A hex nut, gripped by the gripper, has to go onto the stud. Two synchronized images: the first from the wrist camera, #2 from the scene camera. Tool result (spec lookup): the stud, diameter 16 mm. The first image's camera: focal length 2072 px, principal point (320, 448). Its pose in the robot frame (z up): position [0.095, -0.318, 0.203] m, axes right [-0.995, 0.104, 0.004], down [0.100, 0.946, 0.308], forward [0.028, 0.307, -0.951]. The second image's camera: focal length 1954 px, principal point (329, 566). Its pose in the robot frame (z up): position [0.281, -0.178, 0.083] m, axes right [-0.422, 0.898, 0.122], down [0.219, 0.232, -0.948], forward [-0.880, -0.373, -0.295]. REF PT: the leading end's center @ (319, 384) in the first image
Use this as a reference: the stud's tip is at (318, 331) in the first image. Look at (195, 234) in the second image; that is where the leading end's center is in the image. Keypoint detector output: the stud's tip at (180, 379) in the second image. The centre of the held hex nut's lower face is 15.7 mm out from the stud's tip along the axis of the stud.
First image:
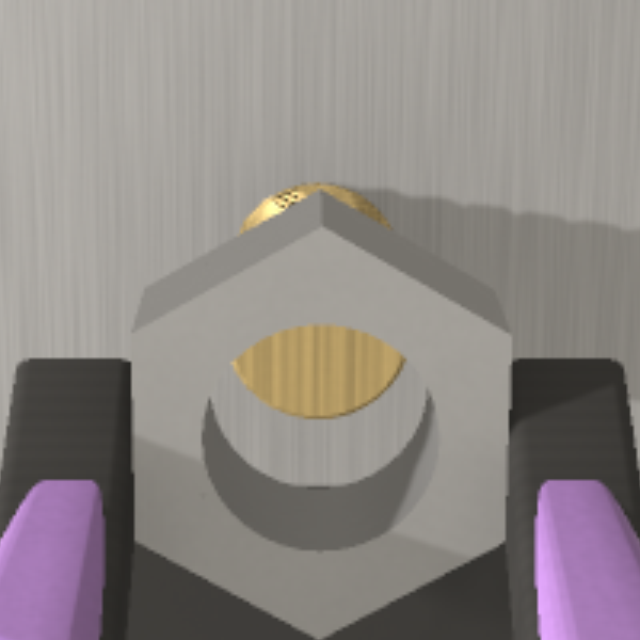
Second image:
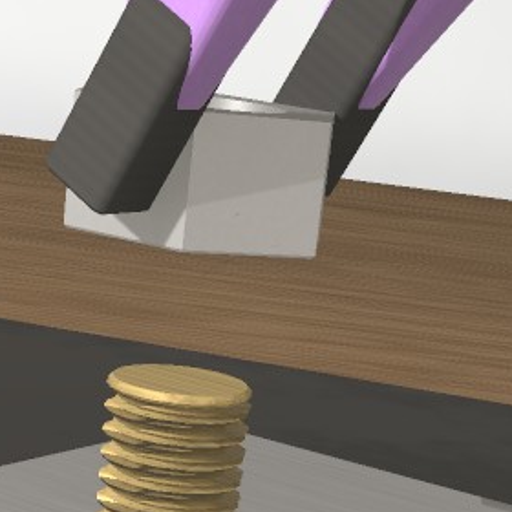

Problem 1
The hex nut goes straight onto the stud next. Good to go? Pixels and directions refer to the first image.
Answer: Yes. It's lined up and straight, so guide it straight on.
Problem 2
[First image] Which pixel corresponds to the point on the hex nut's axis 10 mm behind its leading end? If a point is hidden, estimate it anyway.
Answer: (320, 424)
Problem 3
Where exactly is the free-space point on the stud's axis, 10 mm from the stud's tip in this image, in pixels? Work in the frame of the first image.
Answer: (318, 364)
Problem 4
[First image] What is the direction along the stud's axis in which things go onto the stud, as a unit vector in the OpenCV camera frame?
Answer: [0.00, -0.31, 0.95]
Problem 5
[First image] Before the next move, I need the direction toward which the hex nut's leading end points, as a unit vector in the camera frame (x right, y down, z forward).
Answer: [-0.01, -0.31, 0.95]
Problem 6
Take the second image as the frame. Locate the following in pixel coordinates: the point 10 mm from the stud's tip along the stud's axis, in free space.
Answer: (190, 287)
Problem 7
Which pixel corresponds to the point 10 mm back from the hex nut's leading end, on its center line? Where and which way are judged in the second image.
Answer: (205, 137)
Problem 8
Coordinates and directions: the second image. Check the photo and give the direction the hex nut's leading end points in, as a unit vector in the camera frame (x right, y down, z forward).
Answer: [-0.12, 0.95, 0.29]
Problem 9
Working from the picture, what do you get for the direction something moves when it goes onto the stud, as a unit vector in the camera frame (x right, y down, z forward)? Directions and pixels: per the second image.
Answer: [-0.12, 0.95, 0.29]
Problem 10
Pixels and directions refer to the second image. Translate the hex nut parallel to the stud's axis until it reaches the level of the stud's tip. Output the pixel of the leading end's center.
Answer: (180, 379)
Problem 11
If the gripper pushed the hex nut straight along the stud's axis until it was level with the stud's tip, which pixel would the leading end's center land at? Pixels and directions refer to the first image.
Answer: (318, 331)
